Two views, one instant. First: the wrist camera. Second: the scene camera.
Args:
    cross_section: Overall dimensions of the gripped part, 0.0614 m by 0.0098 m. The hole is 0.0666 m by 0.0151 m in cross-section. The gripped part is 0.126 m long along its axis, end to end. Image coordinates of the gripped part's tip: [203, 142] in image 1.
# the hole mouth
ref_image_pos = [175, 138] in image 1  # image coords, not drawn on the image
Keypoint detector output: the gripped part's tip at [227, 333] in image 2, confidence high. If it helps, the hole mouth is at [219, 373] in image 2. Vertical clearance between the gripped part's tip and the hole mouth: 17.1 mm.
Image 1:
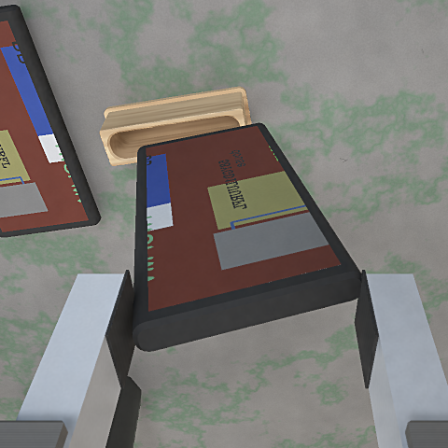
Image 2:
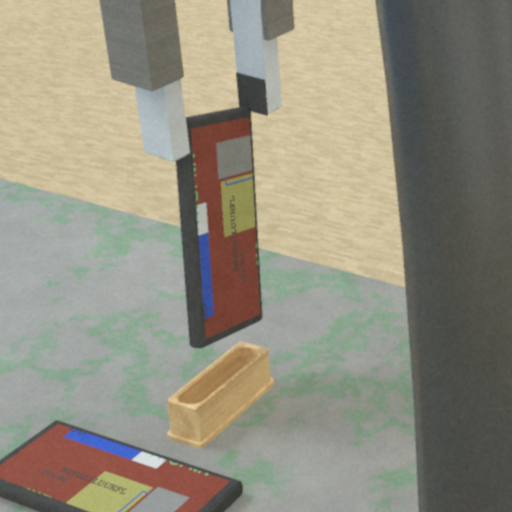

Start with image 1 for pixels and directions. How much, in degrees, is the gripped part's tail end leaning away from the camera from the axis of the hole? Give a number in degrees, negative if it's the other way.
-9
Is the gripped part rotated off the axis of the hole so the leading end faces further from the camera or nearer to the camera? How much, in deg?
9° further
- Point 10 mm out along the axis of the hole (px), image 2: [217, 358]
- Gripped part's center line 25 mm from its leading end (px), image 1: [209, 163]
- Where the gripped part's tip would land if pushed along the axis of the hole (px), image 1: [205, 126]
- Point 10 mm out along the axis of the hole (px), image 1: [173, 147]
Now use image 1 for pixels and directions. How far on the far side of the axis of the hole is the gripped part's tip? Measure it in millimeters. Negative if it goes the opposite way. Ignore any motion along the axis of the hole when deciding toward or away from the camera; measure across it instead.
-9.2
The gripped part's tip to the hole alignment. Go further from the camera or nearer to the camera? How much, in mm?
9.2 mm further
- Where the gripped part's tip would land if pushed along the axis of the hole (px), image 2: [230, 358]
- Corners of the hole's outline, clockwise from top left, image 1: [105, 135], [237, 114], [242, 141], [115, 161]
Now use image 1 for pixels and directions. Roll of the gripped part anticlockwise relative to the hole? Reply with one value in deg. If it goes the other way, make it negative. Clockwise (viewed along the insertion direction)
-1
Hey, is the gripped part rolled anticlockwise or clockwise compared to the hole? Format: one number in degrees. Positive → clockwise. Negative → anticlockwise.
1
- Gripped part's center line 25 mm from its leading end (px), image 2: [224, 291]
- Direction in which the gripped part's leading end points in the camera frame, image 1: [-0.22, -0.44, 0.87]
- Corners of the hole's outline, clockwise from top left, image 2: [173, 398], [241, 343], [262, 349], [195, 405]
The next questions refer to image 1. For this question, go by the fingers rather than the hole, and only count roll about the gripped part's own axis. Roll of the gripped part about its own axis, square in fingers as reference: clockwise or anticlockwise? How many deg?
7° anticlockwise
